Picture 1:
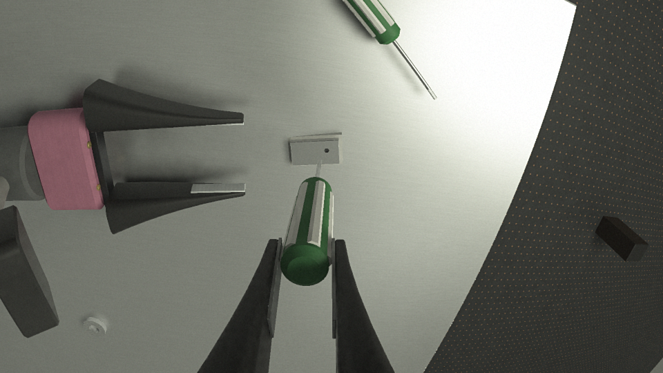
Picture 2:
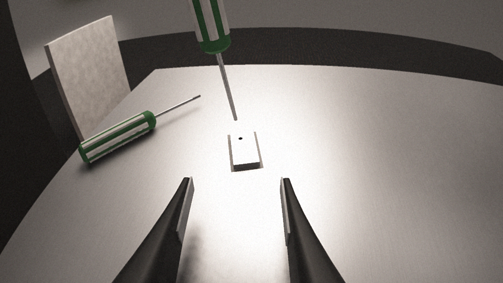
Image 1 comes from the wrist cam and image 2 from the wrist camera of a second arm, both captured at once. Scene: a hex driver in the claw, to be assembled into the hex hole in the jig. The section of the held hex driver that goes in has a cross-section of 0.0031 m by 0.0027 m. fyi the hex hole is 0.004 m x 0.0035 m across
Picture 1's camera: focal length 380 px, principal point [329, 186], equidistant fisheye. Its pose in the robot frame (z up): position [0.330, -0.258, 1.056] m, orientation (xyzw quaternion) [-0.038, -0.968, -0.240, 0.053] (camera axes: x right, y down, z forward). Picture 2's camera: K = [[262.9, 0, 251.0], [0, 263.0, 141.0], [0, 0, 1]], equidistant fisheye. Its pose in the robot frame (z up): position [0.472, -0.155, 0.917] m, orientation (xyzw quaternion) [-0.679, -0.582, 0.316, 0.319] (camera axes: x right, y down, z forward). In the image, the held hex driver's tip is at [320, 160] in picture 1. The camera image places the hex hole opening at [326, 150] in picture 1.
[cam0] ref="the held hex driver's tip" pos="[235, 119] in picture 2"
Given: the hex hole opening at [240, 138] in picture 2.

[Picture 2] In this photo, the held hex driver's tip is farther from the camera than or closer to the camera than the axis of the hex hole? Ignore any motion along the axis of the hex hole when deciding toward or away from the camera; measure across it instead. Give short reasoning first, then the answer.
Picture 2: tip at [235, 119], hex hole at [240, 138]
Picture 1: tip at [320, 160], hex hole at [326, 150]
Let g be the gap along the axis, d the offset away from picture 2's camera, and s the offset to the right in picture 2
s ≈ -2.0 mm
In picture 2 it looks 13.5 mm out along the axis: 0.73 g + 0.69 d = 13.5
In picture 1 it looks -4.3 mm across the axis (right is positive): 1.0 d + 0.06 s = -4.3
Solving: g = 22.4 mm, d = -4.2 mm
Final answer: closer
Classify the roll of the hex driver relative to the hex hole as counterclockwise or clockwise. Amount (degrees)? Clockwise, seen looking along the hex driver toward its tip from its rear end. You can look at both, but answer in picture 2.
Hard to tell from this view: somewhere between 19° clockwise and 39° counterclockwise. I'd look again from closer, or from another side.
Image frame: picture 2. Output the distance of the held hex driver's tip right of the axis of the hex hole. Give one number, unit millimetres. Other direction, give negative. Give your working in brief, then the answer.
Tip at [235, 119], hex hole at [240, 138]
Gap along the axis ≈ 22.6 mm
Pushed straight in, it lands at [238, 142]
Its miss has a component of 2.6 px left
Scale that way ≈ 1.29 px/mm
Offset = 2.6 / 1.29 = 2.0 mm
Final answer: -2.0
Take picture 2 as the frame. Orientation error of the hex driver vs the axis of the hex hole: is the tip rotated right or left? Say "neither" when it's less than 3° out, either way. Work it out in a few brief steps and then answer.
Tip at [235, 119]
50 mm back along its center line: [219, 58]
If it were straight, that would be at [229, 56]
The difference has a component of 10.3 px left
At about 1.66 px/mm, that's 10.3 / 1.66 = 6.2 mm
Its rear end leans asin(6.2 / 50) = 7° that way, so its tip points right
Final answer: right
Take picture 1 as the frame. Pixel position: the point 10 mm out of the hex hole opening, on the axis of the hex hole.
[326, 155]
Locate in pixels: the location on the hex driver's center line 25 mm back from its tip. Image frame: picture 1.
[318, 172]
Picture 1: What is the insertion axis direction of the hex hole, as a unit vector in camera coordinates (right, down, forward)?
[0.01, -0.47, 0.88]
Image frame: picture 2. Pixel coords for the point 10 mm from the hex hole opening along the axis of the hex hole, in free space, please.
[239, 128]
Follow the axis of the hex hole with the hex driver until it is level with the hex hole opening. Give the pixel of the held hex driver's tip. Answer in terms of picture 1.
[320, 148]
